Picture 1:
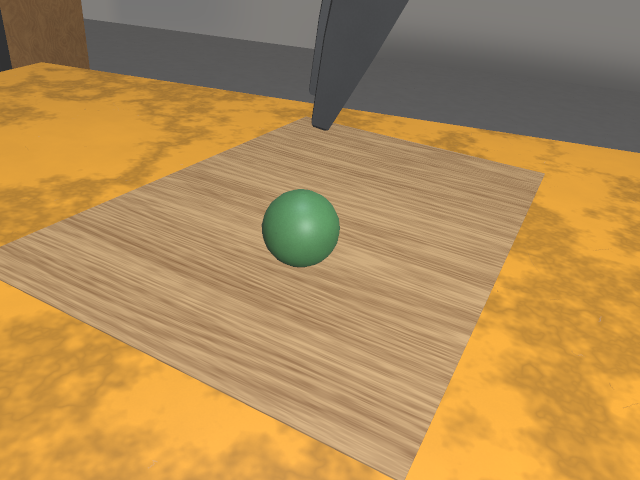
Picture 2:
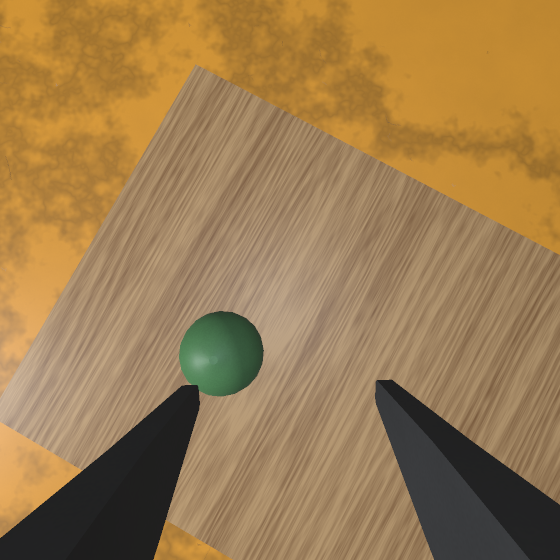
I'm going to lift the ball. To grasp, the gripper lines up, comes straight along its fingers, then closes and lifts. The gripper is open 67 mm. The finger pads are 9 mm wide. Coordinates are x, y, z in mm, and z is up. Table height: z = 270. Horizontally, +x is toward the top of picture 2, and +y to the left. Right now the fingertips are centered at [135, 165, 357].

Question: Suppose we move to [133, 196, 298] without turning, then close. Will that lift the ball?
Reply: Yes

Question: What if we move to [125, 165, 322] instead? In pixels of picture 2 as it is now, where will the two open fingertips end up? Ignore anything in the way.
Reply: [217, 394] and [355, 391]

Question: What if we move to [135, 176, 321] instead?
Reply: [196, 373] and [332, 369]

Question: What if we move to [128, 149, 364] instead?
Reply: [238, 419] and [426, 414]

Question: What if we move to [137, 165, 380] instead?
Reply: [180, 407] and [395, 401]
